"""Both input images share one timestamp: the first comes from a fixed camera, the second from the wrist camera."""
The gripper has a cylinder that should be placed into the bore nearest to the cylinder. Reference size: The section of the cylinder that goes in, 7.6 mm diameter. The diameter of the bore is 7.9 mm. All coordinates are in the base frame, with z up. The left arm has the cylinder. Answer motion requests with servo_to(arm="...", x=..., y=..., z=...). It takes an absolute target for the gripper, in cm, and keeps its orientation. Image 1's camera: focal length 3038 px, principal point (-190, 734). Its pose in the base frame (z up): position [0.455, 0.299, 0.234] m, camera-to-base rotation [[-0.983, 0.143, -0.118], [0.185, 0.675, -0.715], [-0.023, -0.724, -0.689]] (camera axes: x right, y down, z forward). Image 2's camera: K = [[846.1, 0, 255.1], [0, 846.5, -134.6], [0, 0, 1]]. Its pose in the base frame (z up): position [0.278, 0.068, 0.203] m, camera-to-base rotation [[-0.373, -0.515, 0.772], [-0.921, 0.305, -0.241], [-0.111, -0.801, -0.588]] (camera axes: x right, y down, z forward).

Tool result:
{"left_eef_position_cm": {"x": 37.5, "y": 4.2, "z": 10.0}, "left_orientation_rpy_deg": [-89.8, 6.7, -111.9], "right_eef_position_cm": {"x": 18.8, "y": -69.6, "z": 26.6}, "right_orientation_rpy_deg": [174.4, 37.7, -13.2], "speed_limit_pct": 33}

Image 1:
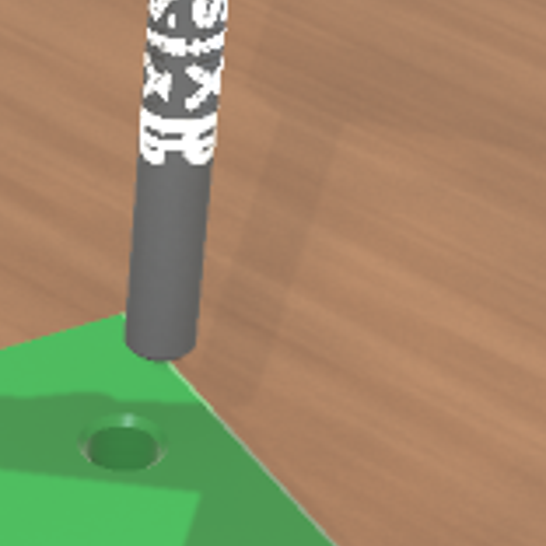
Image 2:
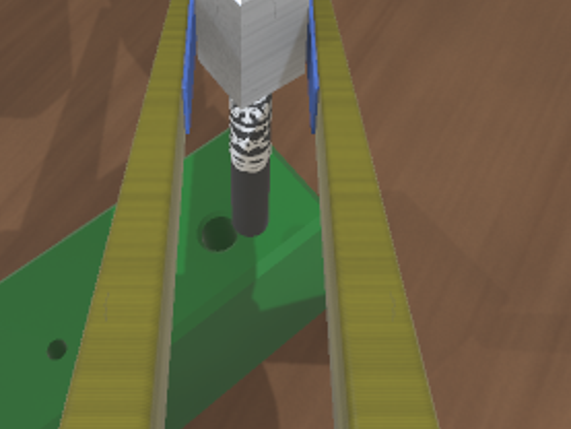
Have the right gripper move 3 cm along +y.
servo_to(arm="right", x=18.8, y=-66.6, z=26.6)

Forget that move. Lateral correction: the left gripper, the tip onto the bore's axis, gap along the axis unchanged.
servo_to(arm="left", x=38.0, y=4.8, z=10.0)
